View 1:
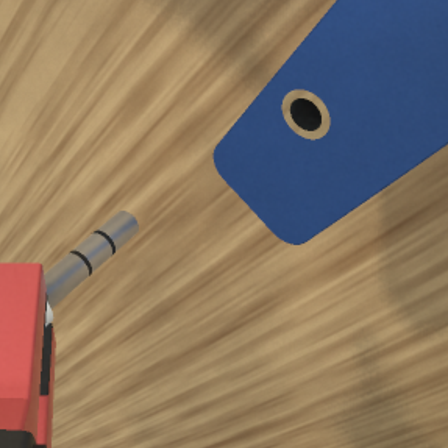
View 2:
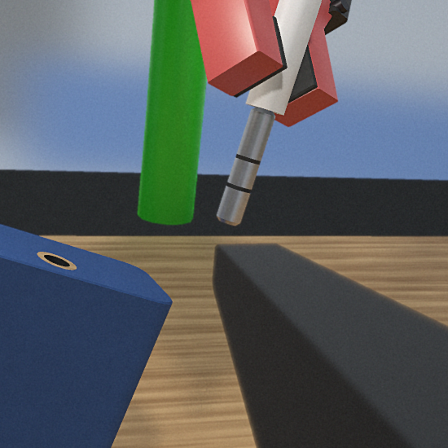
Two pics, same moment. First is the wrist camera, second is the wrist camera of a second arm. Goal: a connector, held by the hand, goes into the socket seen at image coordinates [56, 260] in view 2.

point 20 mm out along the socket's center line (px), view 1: x=251, y=161
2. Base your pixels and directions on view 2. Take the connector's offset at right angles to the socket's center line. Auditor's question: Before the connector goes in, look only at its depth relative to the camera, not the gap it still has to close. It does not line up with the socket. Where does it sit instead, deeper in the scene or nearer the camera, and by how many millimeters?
Deeper in the scene, 6 mm
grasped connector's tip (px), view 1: x=130, y=220
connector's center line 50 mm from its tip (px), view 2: x=290, y=30
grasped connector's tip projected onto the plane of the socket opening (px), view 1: x=198, y=165
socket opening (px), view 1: x=305, y=114
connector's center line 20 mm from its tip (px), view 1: x=69, y=272
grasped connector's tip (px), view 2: x=227, y=222
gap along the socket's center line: 25 mm
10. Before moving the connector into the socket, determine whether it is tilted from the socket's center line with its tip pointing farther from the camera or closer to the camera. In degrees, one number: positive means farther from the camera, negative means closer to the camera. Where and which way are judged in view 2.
+0.6
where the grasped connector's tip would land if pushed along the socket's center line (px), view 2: x=189, y=310
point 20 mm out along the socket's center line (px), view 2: x=85, y=188
